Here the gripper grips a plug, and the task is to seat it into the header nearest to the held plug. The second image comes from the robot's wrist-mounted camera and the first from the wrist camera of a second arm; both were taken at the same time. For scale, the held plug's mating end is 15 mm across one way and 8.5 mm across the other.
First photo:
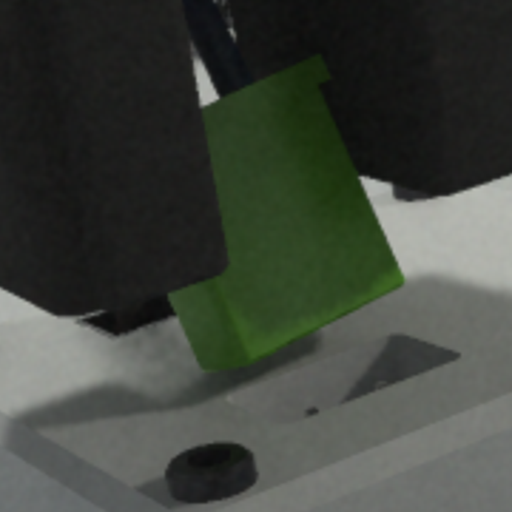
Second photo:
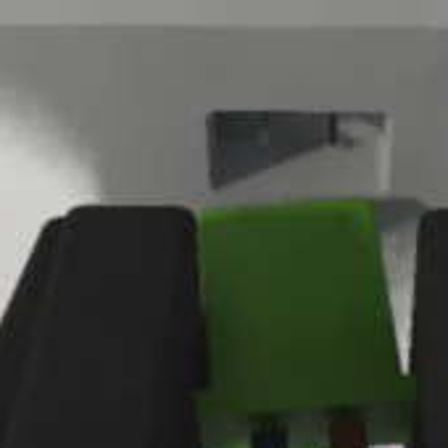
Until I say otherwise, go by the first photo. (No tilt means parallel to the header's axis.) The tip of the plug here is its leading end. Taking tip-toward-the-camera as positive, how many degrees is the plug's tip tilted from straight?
11 degrees
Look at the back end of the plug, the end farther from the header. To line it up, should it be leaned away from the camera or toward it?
Toward it
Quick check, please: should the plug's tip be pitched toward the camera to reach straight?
No
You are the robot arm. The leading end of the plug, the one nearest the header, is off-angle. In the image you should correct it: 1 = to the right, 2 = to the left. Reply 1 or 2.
2
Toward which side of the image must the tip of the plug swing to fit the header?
Left
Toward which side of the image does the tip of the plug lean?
Right
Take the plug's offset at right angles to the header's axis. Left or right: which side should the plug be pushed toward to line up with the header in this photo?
right
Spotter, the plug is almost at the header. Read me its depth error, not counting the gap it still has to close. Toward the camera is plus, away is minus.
-6.3 mm
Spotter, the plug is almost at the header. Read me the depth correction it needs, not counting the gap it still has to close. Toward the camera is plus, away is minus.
+6.3 mm
